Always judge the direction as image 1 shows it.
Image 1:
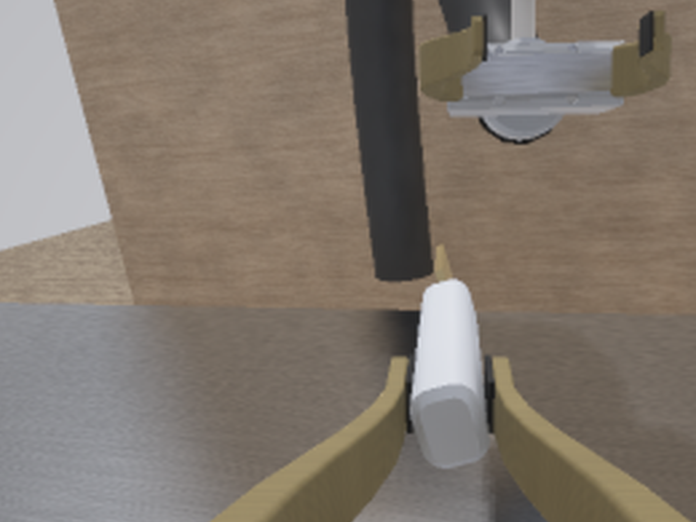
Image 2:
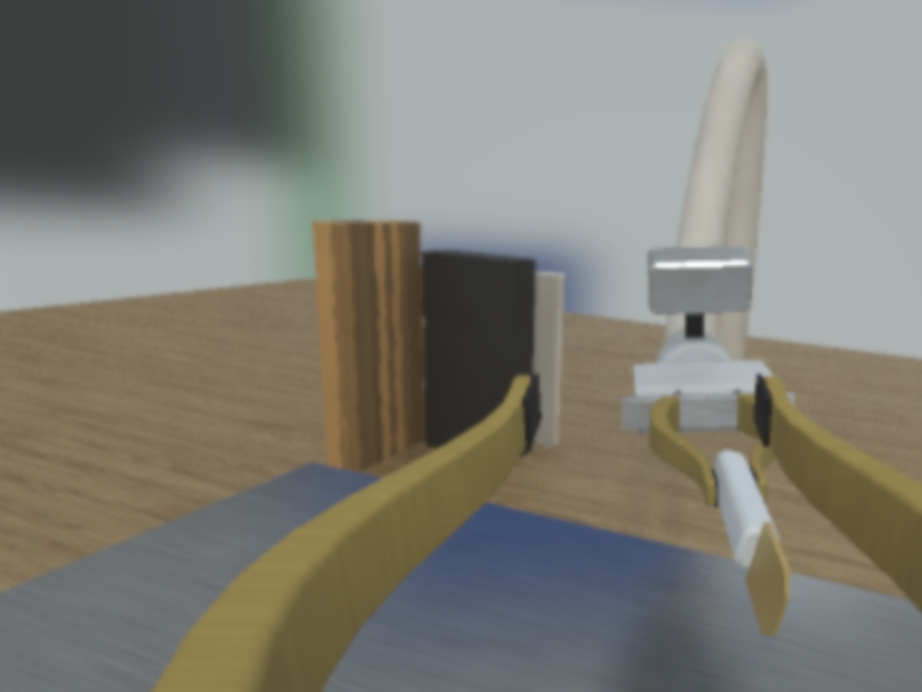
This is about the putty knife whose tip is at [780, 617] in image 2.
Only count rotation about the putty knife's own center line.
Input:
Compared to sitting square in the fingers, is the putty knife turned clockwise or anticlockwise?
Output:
anticlockwise

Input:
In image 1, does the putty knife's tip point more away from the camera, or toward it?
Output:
away

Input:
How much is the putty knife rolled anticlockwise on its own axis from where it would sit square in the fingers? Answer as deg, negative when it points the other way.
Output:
16
